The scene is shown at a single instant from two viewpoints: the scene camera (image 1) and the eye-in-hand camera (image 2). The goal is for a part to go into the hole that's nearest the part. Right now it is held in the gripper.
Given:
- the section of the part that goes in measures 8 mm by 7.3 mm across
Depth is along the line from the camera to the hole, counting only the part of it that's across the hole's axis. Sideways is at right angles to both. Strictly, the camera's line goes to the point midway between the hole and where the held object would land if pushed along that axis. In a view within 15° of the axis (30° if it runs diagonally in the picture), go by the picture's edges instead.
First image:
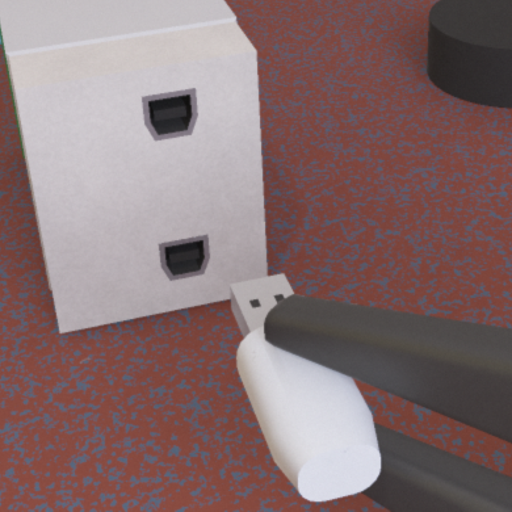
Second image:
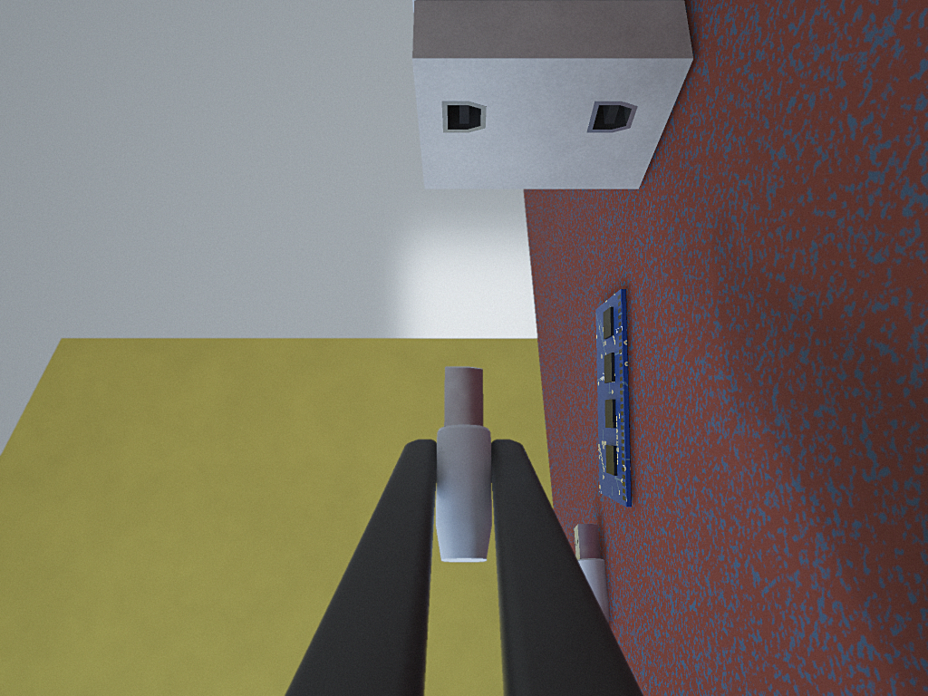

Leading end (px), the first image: (257, 298)
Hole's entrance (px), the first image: (171, 115)
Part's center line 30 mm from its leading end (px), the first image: (325, 442)
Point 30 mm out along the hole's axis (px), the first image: (206, 190)
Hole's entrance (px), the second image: (464, 117)
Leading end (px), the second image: (463, 372)
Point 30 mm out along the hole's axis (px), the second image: (464, 231)
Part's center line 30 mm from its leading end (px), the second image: (463, 530)
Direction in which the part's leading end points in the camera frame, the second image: [0.00, -0.93, 0.36]
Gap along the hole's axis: 61.9 mm
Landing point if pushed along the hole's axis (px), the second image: (463, 117)
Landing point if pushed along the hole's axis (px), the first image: (171, 115)
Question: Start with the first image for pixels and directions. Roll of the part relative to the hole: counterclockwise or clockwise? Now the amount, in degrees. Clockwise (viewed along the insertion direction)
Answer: 0°
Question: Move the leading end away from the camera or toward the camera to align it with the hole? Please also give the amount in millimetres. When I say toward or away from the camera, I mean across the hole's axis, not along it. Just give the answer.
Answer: 0.0 mm
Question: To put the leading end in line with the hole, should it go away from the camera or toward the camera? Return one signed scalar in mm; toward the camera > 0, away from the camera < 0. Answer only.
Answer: 0.0
